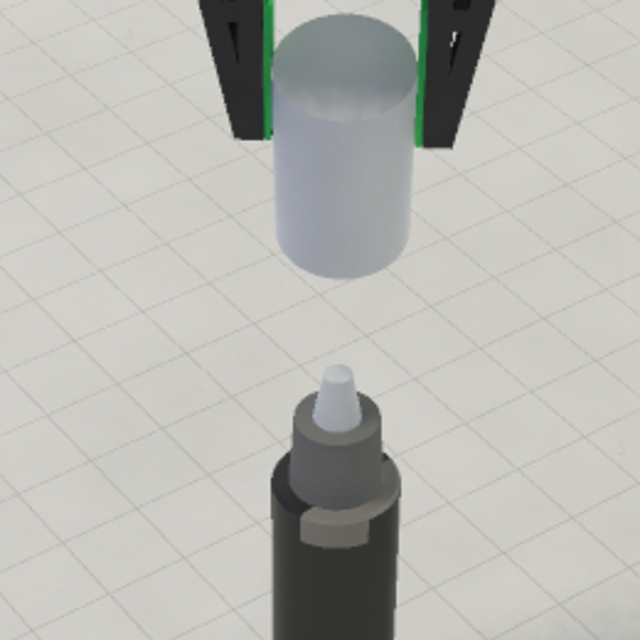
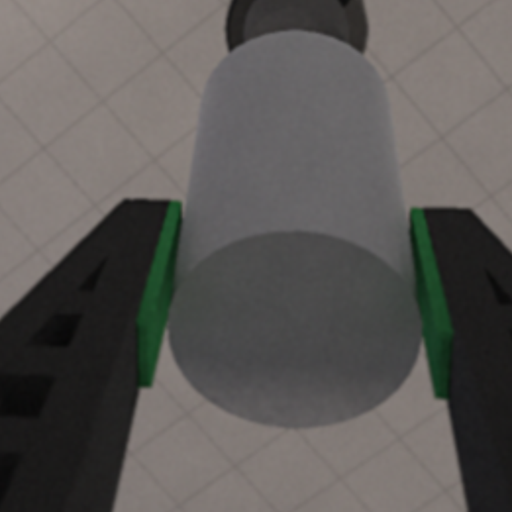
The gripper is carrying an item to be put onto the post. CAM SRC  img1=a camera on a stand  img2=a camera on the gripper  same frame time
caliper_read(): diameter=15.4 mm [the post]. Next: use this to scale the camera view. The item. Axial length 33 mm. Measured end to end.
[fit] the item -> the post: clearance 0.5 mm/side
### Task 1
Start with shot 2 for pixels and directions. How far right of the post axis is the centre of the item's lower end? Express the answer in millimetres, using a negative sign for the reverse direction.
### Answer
+0.1
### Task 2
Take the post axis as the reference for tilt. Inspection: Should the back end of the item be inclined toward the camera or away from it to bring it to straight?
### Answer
The back end should be inclined 12° toward the camera.
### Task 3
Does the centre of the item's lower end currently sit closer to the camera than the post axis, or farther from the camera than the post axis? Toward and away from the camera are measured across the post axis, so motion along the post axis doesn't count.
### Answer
Closer
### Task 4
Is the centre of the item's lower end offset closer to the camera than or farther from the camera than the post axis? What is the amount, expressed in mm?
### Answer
Closer, 3.6 mm
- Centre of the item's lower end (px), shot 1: (342, 228)
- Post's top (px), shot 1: (338, 373)
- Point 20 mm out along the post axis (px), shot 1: (339, 270)
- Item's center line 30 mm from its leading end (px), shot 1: (344, 83)
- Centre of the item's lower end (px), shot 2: (294, 114)
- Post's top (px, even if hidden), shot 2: (295, 76)
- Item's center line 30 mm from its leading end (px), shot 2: (294, 306)
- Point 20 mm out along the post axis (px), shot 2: (294, 129)
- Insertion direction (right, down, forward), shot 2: [0.06, -0.22, 0.97]
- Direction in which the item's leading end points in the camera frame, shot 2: [0.05, -0.43, 0.90]
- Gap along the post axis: 25.1 mm
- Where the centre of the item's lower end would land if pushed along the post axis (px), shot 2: (296, 49)
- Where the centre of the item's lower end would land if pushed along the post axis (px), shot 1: (340, 359)
